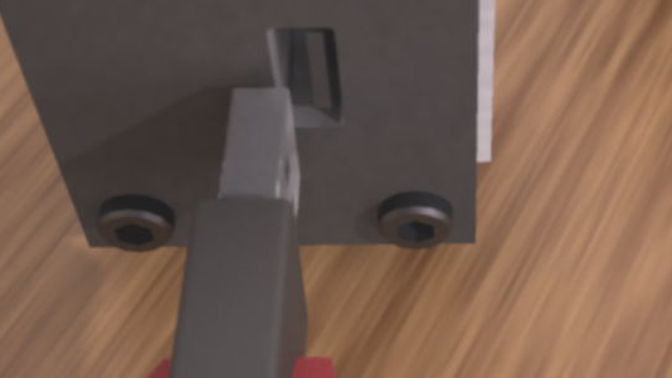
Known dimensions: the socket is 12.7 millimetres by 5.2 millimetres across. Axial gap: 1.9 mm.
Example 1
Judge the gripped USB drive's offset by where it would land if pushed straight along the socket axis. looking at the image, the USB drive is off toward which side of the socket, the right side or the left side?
the left side
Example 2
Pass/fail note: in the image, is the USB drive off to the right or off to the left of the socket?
Off to the left
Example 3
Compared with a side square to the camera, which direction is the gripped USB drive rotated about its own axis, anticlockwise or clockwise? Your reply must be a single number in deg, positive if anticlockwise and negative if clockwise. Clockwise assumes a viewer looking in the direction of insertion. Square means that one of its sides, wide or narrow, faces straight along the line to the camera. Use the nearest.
9
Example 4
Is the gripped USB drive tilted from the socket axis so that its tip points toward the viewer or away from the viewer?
away
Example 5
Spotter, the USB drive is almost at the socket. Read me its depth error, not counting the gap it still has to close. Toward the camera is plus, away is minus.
-5.1 mm
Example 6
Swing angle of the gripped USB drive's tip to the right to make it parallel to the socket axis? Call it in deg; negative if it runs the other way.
0
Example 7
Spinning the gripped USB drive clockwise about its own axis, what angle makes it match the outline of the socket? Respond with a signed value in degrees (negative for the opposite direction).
-1
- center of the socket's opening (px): [307, 79]
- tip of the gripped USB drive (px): [267, 133]
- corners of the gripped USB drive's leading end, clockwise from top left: [232, 85], [289, 85], [300, 177], [247, 177]
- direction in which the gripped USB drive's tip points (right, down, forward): [0.00, -0.73, 0.68]
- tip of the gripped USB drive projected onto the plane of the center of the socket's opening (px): [269, 114]
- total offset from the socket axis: 5.8 mm
